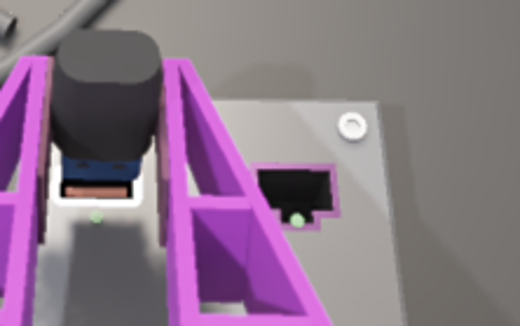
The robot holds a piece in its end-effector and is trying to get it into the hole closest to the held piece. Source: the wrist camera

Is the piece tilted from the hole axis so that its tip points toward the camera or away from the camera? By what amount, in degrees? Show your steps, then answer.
If it were straight, the piece would be seen about 21° from end-on
It's seen about 21° from end-on
Its back end leans 21 - 21 = 0°
So: 0°
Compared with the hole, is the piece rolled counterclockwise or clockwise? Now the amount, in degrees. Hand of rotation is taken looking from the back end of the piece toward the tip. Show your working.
Across its tip, its midline runs from (60, 164) to (139, 166)
Matched to the hole, that would run from (60, 164) to (139, 166)
So it's rolled about 0°
So: 0°
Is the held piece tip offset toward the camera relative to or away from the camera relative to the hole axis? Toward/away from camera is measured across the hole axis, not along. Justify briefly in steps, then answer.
Tip at (100, 165), hole at (97, 185)
Gap along the axis ≈ 12.0 mm
Pushed straight in, it lands at (99, 193)
Its miss has a component of 7.4 px toward the camera
Scale that way ≈ 6.06 px/mm
Offset = 7.4 / 6.06 = 1.2 mm
So: toward
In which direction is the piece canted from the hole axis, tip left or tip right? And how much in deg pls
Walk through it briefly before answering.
Tip at (100, 165)
30 mm back along its center line: (107, 82)
If it were straight, that would be at (100, 81)
The difference has a component of 6.2 px right
At about 7.65 px/mm, that's 6.2 / 7.65 = 0.8 mm
Its back end leans asin(0.8 / 30) = 2° that way, so its tip points left
So: left, 2°
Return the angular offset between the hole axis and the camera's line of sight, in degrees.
20°
